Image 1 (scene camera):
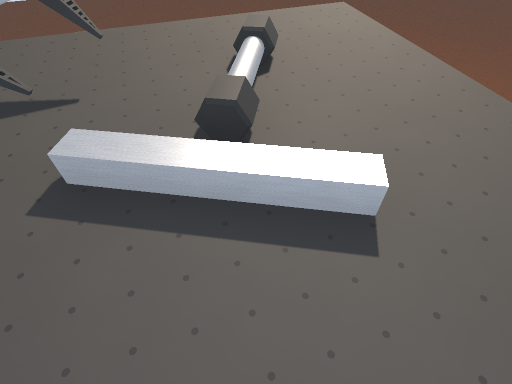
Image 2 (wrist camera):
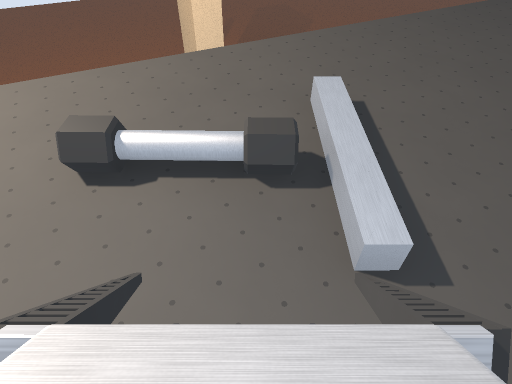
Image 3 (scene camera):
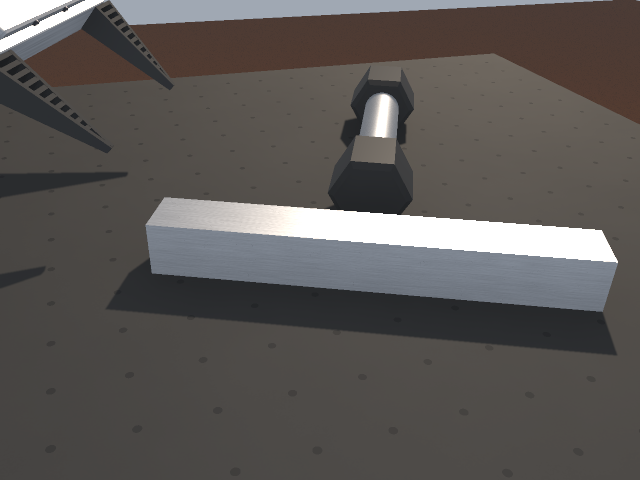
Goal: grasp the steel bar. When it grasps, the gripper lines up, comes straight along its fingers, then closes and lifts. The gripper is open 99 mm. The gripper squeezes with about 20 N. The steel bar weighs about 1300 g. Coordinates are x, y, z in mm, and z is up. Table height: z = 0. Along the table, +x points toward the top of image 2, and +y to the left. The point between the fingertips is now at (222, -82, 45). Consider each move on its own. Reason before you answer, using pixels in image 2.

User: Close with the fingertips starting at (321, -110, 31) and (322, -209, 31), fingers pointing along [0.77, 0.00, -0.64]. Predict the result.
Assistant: Open fingertips: (289, 164) and (428, 164)
Their height above the table: 31 mm
Way in: clear.
Between the pads: nothing. They close 2 mm to the side of it.
Answer: The fingers miss it, and close on air.

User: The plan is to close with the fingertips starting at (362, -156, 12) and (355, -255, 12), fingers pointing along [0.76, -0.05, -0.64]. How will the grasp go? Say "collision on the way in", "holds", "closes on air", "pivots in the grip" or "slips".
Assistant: Open fingertips: (339, 150) and (459, 156)
Their height above the table: 12 mm
Way in: a finger hits the steel bar at (345, 151).
Answer: collision on the way in

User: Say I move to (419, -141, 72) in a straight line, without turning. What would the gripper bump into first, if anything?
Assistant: Path of the gripper's tip: (248, 277) to (322, 51)
Height above the table: 45 mm to 72 mm
Nothing is in the way.
Answer: Nothing

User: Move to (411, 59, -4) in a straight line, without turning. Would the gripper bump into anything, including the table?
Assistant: Path of the gripper's tip: (248, 277) to (107, 131)
Height above the table: 45 mm to -4 mm
After 145 mm, a finger hits the dumbbell at (76, 163).
Answer: Yes.
